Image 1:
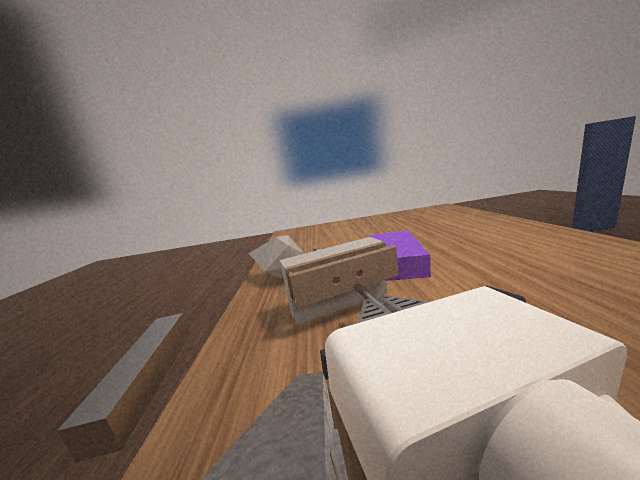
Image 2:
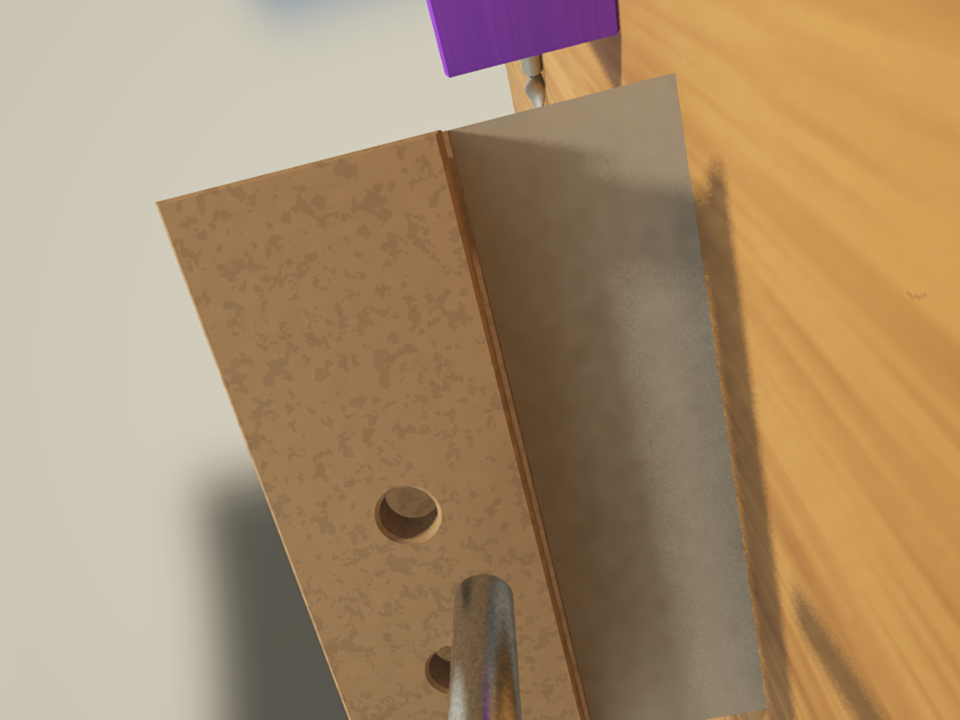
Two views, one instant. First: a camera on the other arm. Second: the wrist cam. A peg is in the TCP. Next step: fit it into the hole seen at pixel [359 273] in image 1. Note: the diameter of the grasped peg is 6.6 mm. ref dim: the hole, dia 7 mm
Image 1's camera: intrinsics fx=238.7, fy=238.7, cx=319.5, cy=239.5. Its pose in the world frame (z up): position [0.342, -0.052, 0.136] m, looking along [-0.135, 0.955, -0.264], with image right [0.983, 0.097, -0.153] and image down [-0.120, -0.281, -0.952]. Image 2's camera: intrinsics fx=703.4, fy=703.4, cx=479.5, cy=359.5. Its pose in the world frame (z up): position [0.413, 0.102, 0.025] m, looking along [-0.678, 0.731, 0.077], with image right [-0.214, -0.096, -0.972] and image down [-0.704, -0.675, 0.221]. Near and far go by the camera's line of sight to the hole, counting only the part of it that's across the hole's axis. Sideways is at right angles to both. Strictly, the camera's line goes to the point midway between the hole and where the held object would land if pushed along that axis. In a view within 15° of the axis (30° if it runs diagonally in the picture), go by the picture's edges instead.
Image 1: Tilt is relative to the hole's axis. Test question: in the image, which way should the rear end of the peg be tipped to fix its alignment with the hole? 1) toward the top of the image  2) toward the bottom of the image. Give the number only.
1
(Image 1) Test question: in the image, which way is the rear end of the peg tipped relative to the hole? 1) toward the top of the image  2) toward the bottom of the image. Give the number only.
2
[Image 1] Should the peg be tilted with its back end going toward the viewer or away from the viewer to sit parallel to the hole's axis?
away
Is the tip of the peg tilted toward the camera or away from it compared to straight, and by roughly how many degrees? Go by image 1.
Away from the camera, 2°
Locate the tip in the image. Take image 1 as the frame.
(357, 286)
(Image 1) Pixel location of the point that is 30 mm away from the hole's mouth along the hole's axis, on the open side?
(378, 286)
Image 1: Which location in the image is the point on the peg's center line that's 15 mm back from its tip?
(365, 293)
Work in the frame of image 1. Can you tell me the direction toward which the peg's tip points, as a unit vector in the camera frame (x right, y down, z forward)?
[-0.29, -0.21, 0.93]
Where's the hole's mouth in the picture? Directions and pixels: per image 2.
(408, 515)
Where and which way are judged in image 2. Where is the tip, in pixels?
(483, 598)
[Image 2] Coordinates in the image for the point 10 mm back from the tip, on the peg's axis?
(484, 667)
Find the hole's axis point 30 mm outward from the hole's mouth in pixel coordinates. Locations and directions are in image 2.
(368, 714)
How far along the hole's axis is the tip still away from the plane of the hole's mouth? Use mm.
7.9 mm
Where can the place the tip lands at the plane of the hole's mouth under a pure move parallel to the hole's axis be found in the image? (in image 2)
(483, 557)
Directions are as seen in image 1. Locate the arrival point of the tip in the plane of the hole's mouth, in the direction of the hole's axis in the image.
(353, 283)
